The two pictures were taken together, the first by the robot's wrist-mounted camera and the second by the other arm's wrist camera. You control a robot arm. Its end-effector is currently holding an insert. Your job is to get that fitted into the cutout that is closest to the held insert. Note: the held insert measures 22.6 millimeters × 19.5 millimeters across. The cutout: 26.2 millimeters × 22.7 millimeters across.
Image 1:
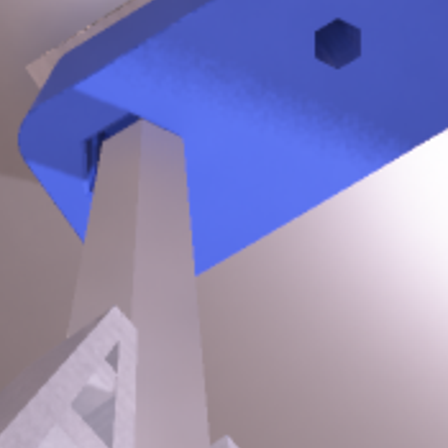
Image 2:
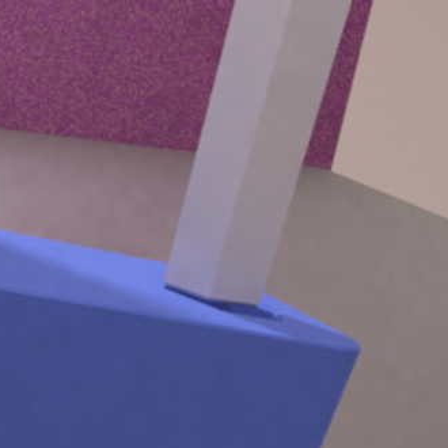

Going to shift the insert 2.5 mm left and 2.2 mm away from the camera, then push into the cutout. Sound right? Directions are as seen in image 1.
Not yet. Tilt the insert's tail end 2° left, pivoting on its leading end. Then make that move, and push it straight in.
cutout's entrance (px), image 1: (132, 166)
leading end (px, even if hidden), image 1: (143, 161)
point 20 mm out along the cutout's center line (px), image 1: (126, 205)
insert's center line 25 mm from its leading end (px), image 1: (141, 208)
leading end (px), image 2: (211, 292)
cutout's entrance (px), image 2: (223, 299)
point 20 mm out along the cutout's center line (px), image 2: (255, 204)
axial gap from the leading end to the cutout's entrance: 1.0 mm
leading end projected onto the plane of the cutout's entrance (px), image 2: (209, 296)
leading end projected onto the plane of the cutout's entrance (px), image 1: (144, 159)

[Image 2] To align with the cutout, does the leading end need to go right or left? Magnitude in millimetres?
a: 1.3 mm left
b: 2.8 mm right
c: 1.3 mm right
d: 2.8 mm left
b
